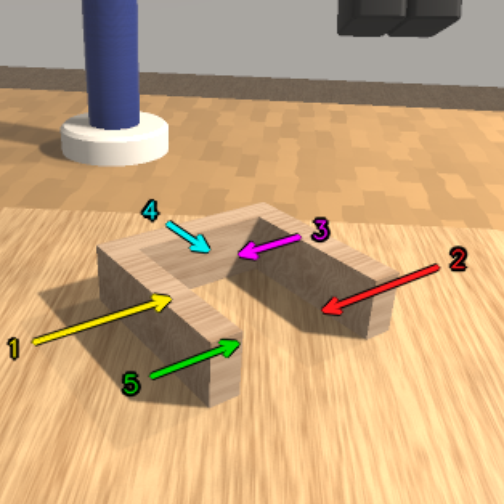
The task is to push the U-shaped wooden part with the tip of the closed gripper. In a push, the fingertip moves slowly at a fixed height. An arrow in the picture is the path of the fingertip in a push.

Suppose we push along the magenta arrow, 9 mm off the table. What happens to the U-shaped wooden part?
It slides, and turns counterclockwise by about 15° (seen from above).
